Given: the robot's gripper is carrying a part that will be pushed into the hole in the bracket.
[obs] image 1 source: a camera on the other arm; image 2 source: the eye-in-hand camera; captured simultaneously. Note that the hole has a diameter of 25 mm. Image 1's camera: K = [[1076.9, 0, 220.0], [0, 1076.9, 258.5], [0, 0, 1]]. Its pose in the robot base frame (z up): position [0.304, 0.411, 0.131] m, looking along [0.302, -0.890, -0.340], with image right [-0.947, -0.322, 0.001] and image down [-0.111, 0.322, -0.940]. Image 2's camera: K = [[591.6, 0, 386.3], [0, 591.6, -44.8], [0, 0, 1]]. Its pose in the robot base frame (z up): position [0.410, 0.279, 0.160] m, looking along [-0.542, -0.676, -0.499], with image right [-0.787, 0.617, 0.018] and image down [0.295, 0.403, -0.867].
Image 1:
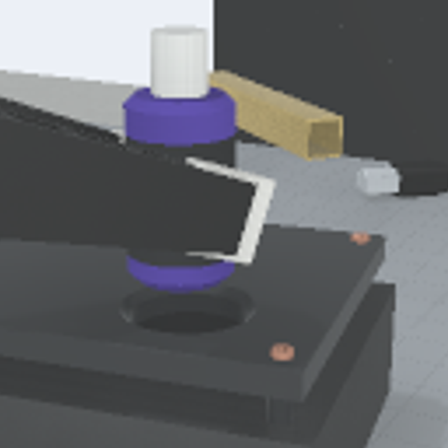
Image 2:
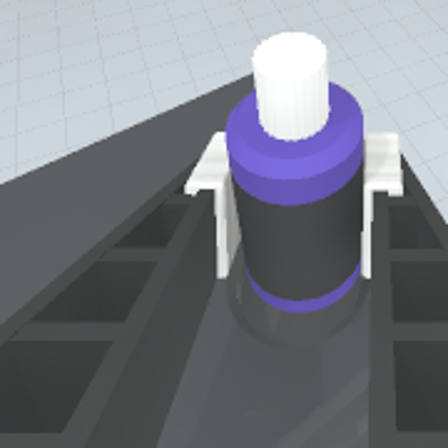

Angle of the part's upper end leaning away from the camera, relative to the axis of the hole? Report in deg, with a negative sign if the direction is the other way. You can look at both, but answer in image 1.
0

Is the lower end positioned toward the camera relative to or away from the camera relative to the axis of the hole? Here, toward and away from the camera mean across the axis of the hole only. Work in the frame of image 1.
Toward

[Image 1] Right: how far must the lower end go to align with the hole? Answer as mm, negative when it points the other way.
1.3

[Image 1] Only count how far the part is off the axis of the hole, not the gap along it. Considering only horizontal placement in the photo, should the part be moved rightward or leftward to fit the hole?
It should be moved rightward.
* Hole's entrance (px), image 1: [188, 306]
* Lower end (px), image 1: [181, 275]
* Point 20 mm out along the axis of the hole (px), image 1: [187, 215]
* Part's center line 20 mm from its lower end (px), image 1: [180, 182]
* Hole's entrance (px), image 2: [299, 271]
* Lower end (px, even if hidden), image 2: [306, 259]
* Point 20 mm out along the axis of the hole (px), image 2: [294, 206]
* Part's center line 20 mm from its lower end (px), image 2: [300, 189]
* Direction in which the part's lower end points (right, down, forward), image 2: [-0.02, 0.87, 0.50]
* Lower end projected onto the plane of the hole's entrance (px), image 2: [308, 284]
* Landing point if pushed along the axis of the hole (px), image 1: [182, 311]
